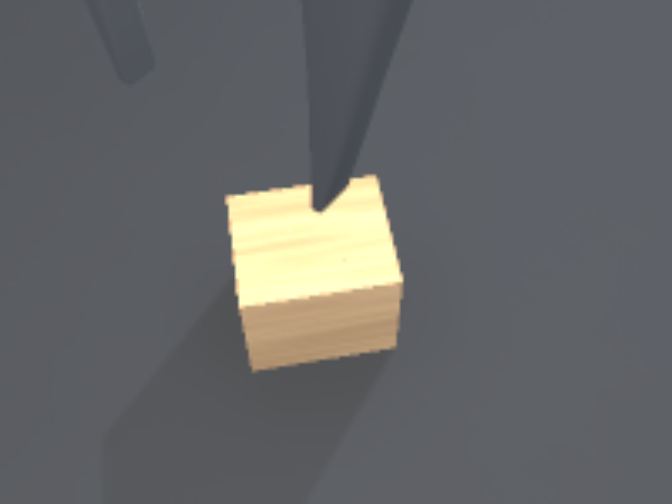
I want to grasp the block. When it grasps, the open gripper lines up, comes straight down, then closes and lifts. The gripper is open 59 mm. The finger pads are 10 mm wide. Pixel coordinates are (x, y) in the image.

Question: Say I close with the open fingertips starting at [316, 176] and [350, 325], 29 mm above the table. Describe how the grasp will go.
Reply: It's held firmly, and lifts cleanly.
